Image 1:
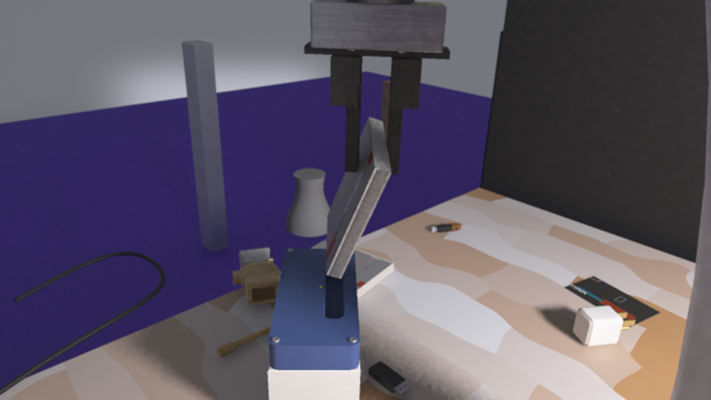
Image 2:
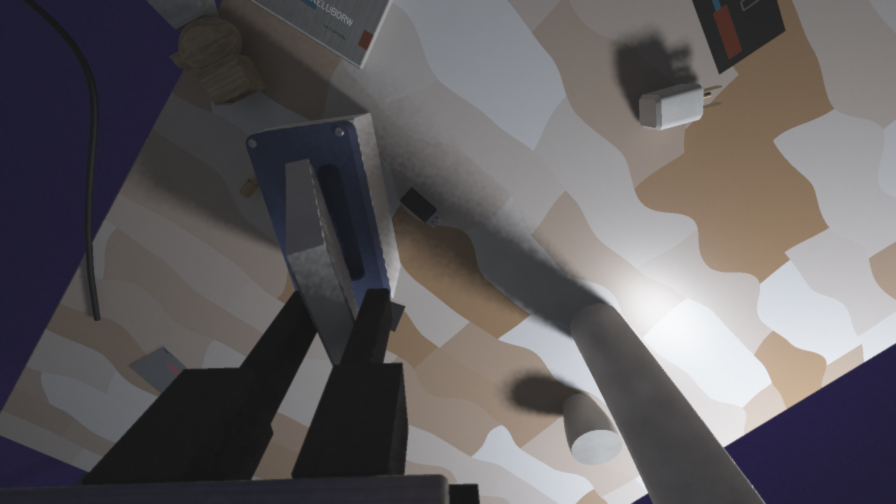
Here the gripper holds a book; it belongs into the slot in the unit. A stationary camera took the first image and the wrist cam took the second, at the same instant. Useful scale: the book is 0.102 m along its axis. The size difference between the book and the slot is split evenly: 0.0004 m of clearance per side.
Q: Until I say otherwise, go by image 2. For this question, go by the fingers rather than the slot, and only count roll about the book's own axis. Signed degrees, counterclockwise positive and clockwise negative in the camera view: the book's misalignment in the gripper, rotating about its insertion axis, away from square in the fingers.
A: 6.3°
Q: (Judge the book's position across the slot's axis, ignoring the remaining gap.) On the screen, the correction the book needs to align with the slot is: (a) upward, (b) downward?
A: (b) downward
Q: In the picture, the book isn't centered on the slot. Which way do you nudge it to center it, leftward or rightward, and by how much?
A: Rightward, 2.0 mm
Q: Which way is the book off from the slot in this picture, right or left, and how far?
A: Left, 2.0 mm
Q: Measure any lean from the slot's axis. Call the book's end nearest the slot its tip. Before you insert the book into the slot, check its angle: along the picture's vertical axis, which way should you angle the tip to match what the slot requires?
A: Down
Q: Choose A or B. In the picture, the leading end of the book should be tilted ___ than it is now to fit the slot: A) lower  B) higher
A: A
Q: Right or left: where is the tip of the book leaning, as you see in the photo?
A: left
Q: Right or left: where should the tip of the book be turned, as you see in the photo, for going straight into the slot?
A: right
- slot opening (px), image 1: (334, 287)
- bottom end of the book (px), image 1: (334, 243)
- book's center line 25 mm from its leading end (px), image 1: (344, 221)
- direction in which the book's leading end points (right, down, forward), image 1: [-0.35, 0.79, 0.50]
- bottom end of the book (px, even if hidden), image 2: (321, 229)
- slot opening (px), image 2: (341, 226)
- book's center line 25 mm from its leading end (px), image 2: (325, 248)
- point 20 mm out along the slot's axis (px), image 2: (334, 236)
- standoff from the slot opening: 36.4 mm
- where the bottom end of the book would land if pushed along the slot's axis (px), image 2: (337, 211)
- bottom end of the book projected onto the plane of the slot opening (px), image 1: (333, 280)
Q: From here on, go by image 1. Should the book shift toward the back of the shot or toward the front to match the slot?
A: Toward the front
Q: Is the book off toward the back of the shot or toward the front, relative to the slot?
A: Toward the back
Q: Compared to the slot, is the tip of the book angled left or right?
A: Left.
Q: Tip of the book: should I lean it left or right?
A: Right.
